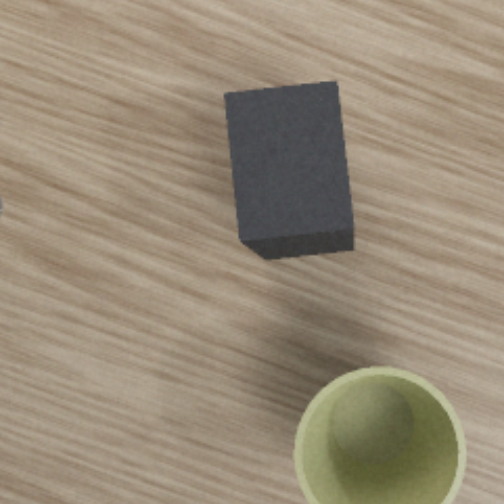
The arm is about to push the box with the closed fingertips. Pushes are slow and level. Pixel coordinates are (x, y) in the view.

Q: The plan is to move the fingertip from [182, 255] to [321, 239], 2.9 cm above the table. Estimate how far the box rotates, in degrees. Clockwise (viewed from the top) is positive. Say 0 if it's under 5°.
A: -32

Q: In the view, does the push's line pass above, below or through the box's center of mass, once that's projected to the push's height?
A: Below it

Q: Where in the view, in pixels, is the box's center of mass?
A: [297, 181]
